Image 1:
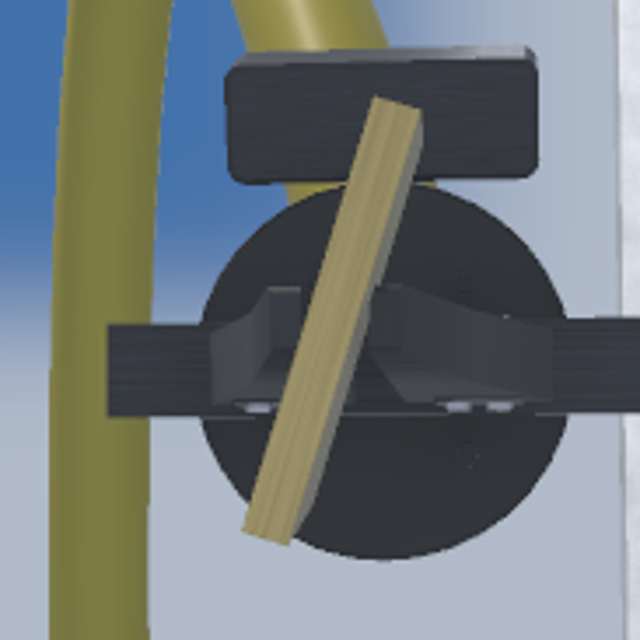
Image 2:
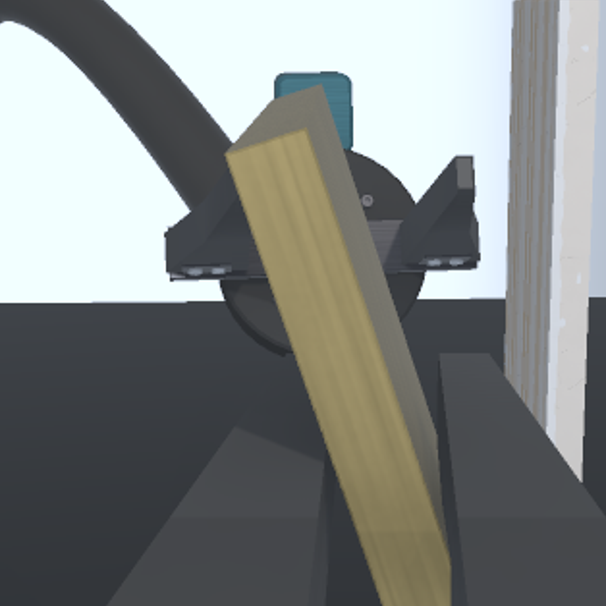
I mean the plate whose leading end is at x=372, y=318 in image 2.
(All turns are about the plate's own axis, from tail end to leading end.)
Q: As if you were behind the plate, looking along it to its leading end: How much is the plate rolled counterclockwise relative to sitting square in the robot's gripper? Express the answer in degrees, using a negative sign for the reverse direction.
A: 18
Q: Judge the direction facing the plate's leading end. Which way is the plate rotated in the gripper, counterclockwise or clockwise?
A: Clockwise
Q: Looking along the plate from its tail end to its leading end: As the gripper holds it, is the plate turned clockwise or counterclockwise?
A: Counterclockwise
